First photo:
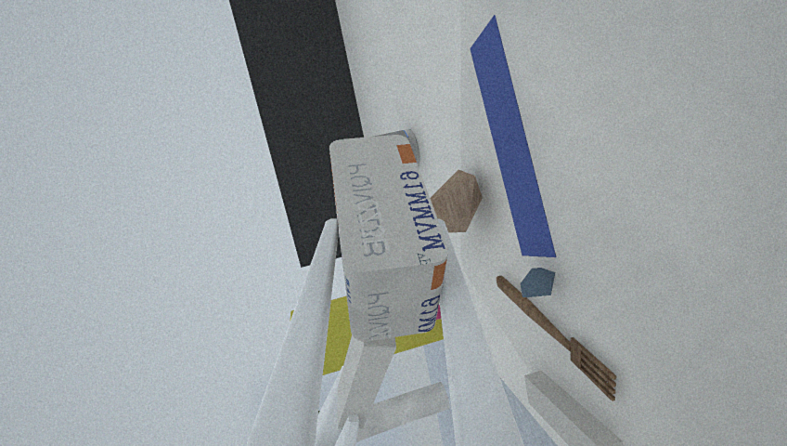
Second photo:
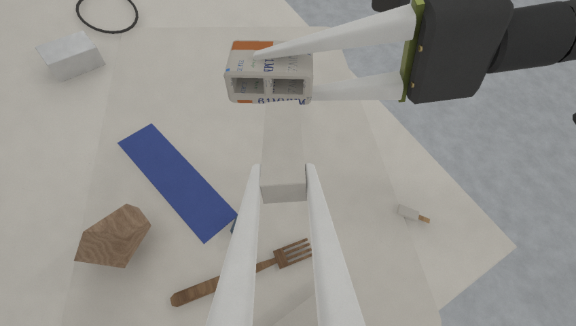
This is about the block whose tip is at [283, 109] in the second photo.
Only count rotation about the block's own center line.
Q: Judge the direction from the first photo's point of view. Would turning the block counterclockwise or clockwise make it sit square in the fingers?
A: counterclockwise
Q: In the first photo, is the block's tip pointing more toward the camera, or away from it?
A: toward
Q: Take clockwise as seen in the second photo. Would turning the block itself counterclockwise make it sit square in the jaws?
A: no
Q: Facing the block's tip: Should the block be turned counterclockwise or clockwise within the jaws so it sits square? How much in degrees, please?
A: counterclockwise, 5 degrees
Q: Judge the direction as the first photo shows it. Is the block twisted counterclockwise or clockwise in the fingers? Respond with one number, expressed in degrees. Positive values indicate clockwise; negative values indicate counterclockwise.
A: 5
